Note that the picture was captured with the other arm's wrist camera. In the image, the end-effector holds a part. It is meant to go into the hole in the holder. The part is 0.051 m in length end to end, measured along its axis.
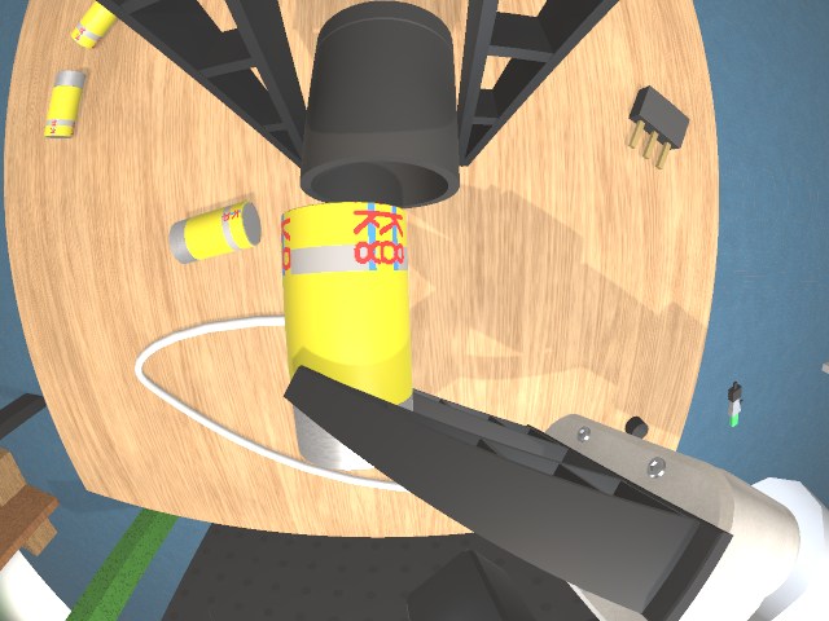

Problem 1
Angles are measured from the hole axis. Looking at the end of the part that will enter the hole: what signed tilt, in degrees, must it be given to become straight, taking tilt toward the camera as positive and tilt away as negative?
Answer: -5°
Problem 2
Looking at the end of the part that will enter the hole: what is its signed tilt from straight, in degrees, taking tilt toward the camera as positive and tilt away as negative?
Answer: 5°
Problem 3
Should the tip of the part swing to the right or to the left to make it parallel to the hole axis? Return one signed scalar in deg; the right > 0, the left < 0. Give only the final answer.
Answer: 3
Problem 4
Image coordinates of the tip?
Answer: x=343, y=214
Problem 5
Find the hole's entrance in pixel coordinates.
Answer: x=379, y=188
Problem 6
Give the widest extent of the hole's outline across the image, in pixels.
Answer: 137
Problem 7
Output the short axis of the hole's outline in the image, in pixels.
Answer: 46
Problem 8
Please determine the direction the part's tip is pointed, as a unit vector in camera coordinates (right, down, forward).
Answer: [-0.04, -1.00, -0.09]
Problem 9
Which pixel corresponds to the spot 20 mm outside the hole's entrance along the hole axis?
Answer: x=378, y=282
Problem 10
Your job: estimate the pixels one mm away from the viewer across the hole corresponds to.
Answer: 1.6
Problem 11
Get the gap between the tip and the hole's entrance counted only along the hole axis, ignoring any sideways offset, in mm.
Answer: 6
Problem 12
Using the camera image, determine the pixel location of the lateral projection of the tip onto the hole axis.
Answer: x=379, y=213
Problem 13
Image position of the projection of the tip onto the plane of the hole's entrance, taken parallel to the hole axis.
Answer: x=344, y=188
